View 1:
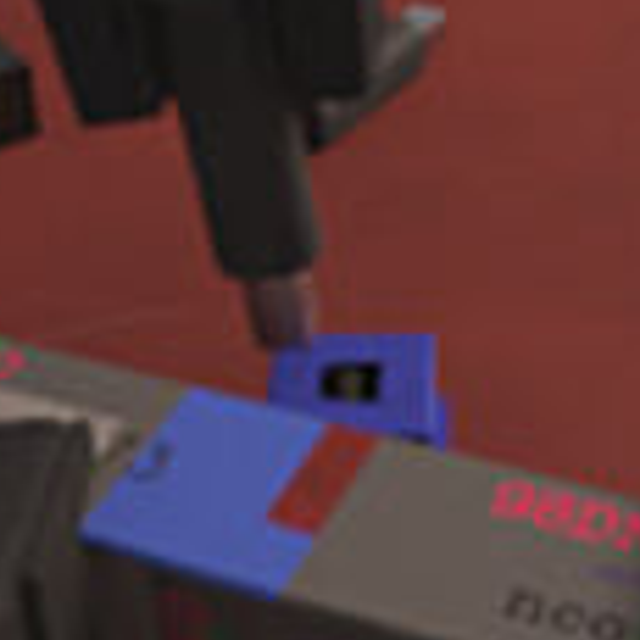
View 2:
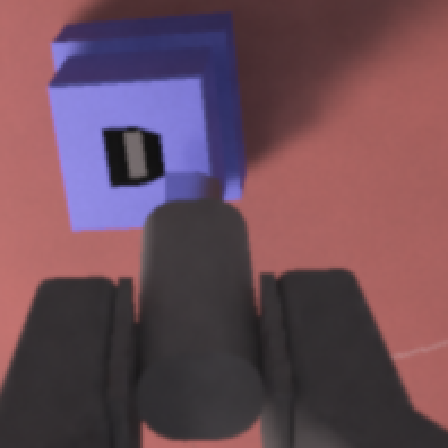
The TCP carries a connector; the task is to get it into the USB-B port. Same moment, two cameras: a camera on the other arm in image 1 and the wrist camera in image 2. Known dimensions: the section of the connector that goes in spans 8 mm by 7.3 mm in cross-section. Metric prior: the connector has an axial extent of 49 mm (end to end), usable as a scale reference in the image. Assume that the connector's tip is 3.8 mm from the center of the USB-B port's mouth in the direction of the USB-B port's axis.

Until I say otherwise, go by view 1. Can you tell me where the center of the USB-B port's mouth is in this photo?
(350, 381)
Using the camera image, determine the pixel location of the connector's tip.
(287, 334)
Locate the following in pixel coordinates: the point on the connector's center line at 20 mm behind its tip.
(257, 201)
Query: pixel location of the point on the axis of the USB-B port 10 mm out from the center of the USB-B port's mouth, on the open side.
(347, 317)
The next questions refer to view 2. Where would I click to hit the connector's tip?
(193, 198)
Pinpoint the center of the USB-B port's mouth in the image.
(134, 156)
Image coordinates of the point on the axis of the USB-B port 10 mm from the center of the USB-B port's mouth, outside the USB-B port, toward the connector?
(122, 185)
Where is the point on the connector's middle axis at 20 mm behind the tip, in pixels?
(196, 265)
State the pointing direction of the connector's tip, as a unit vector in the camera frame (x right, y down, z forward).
[-0.01, -0.49, 0.87]
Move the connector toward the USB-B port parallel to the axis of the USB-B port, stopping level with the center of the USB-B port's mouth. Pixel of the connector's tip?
(197, 187)
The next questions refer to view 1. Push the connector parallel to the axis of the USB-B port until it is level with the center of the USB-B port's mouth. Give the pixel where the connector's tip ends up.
(289, 358)
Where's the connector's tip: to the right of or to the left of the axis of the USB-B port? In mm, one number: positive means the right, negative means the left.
-7.5
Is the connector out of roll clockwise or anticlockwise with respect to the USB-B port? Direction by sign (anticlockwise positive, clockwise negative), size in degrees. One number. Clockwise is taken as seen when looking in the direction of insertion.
-4
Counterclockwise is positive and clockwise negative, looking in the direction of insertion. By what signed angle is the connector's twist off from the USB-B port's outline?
-4°
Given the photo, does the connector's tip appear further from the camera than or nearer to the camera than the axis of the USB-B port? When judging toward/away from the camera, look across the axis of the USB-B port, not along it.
further
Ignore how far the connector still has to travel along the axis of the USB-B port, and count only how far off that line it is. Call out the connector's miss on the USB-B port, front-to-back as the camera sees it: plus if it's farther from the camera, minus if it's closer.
+5.8 mm
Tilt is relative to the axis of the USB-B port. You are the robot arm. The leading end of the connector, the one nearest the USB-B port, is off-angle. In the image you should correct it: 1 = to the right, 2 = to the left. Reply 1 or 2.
2
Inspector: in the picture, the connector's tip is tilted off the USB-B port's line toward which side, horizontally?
Right
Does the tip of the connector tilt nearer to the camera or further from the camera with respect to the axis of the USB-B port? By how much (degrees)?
1 degree nearer
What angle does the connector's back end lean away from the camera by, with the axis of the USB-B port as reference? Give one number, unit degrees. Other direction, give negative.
1
